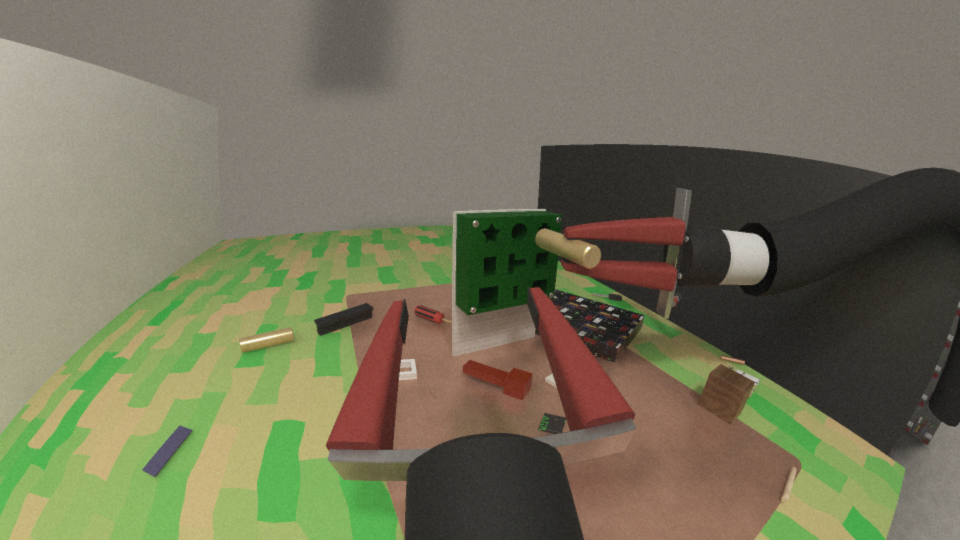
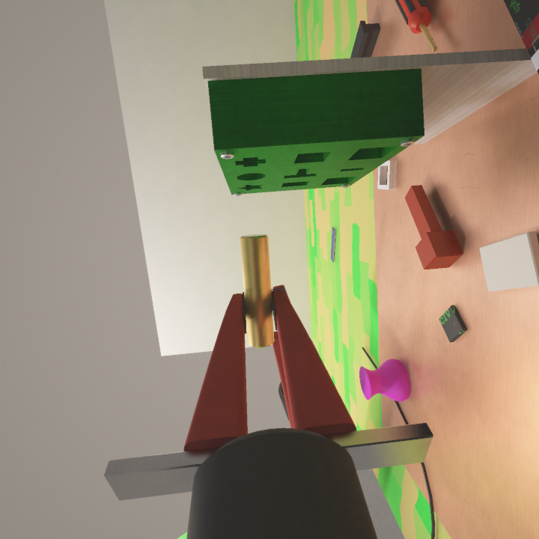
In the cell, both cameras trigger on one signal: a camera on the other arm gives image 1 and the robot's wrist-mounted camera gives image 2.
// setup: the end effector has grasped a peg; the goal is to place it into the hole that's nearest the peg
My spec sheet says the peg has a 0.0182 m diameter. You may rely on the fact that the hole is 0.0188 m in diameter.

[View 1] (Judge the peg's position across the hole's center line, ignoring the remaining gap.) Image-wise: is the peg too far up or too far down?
Too far up

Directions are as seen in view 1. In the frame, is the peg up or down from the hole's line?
It's up from the line in the frame.

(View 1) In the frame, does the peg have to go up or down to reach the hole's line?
It has to go down in the frame.

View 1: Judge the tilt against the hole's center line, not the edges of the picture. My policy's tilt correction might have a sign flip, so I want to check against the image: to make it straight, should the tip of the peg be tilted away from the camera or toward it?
The tip should be tilted toward the camera.

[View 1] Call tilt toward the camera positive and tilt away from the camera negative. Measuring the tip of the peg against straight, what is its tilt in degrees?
-7°
